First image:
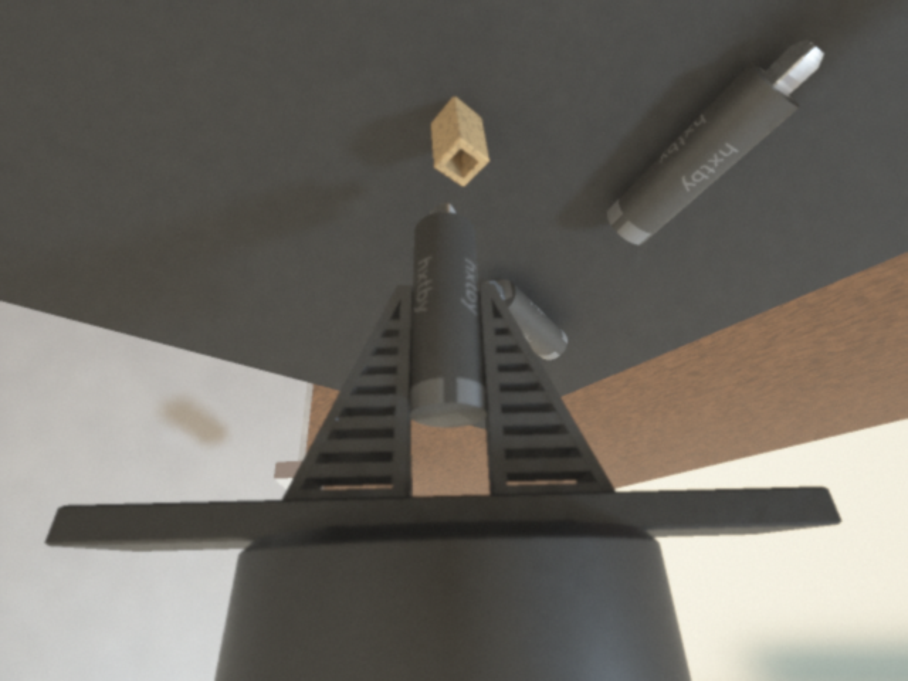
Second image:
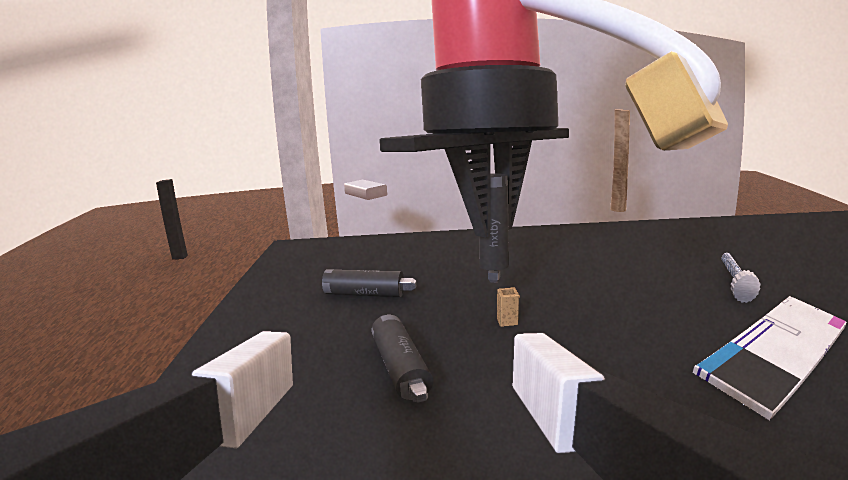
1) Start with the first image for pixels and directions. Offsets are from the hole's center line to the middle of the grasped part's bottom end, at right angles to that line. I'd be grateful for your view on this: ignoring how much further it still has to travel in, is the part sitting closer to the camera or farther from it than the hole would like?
farther
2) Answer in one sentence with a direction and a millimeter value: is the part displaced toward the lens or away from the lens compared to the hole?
It is displaced 12.5 mm away from the lens.
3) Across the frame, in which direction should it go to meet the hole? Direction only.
right
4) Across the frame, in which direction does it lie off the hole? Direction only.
left
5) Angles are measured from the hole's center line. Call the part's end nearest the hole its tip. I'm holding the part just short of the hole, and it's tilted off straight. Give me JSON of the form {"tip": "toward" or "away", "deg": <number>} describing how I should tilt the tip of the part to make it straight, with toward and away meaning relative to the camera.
{"tip": "away", "deg": 3}
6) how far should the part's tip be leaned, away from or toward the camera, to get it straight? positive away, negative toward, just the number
+3°
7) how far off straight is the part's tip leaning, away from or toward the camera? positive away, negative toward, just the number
-3°
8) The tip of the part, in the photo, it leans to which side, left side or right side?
right
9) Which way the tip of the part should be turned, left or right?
It should be turned to the left.
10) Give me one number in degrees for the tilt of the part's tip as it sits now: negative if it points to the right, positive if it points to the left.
-3°
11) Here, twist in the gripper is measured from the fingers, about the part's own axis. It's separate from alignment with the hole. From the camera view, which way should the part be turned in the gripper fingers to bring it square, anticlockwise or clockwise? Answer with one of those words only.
clockwise
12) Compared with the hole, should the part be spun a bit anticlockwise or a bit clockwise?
anticlockwise
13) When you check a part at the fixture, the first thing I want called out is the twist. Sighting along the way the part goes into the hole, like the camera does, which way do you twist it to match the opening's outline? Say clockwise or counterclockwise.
counterclockwise
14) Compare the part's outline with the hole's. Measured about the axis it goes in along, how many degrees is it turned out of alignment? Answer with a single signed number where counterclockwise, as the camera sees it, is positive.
-23 degrees
